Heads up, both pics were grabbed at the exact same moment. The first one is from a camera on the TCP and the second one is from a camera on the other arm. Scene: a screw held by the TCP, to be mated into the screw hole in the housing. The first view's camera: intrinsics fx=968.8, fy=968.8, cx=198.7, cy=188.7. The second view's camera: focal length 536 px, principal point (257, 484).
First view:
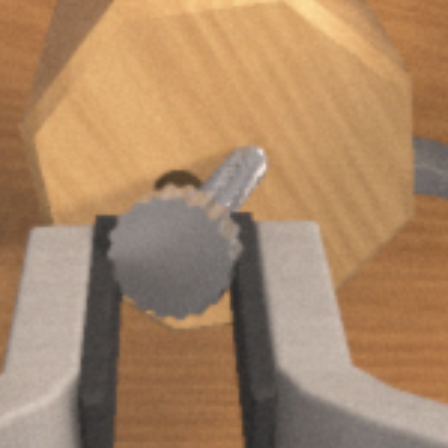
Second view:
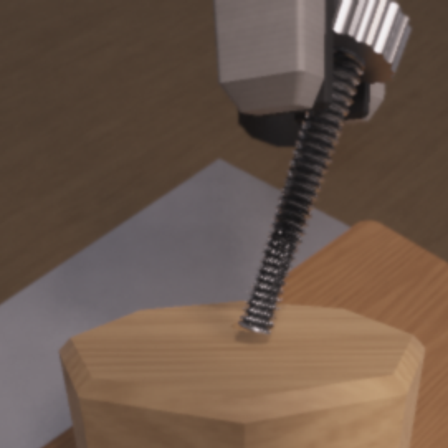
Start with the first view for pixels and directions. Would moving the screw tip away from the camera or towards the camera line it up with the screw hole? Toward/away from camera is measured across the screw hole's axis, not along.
Away
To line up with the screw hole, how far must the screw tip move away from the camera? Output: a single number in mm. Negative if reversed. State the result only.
+3
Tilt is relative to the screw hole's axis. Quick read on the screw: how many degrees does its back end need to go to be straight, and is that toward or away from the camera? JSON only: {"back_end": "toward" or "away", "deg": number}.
{"back_end": "away", "deg": 15}
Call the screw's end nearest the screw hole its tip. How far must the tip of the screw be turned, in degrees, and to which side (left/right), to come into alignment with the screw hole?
15 degrees, left
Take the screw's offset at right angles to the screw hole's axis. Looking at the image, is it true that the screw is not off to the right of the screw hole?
No
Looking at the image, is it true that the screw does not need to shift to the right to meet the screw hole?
Yes
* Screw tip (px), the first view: (249, 163)
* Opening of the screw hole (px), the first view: (178, 192)
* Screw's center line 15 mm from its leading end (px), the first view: (214, 204)
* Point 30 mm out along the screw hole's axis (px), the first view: (184, 383)
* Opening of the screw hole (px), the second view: (252, 325)
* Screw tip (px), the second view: (253, 330)
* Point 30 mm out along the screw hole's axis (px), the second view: (250, 10)
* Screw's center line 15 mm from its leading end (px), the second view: (303, 183)
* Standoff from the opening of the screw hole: 2 mm
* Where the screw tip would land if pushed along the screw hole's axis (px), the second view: (253, 344)
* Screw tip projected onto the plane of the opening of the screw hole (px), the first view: (248, 156)
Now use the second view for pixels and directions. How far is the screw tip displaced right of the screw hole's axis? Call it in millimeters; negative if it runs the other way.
0
